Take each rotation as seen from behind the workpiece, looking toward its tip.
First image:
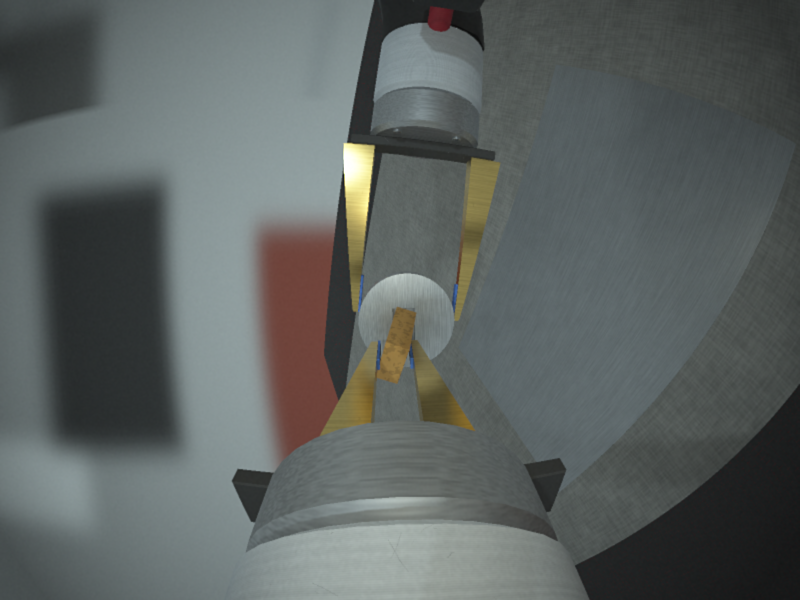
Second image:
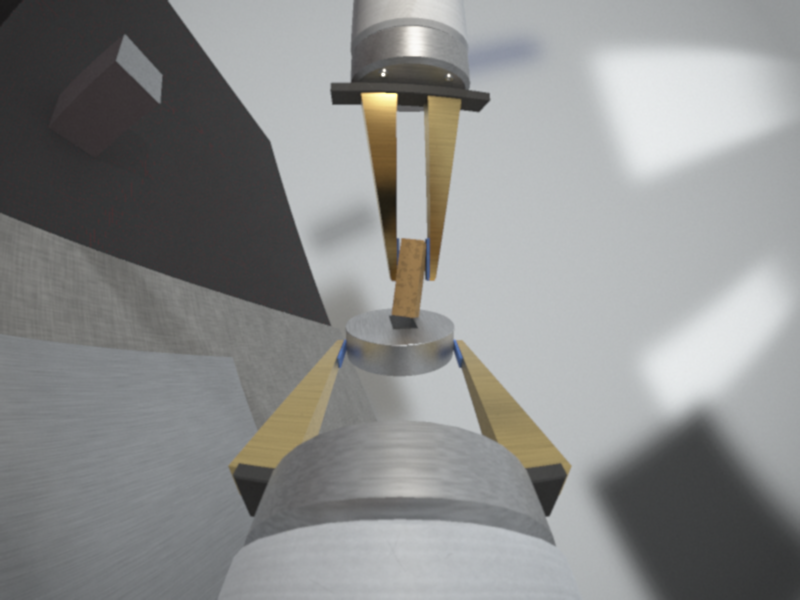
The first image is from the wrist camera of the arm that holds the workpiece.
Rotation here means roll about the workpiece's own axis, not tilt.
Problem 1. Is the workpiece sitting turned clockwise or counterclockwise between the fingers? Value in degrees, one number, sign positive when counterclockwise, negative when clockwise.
-17

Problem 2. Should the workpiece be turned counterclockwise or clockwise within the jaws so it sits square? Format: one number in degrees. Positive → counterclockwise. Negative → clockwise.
+17
